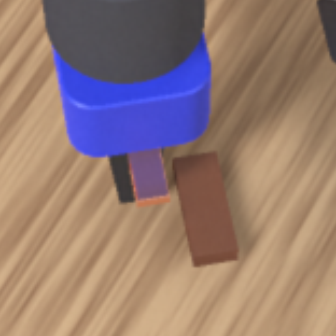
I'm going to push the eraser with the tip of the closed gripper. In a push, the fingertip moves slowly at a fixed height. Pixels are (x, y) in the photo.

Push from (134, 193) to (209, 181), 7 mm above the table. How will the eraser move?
It slides, and turns clockwise by about 40° (seen from above).
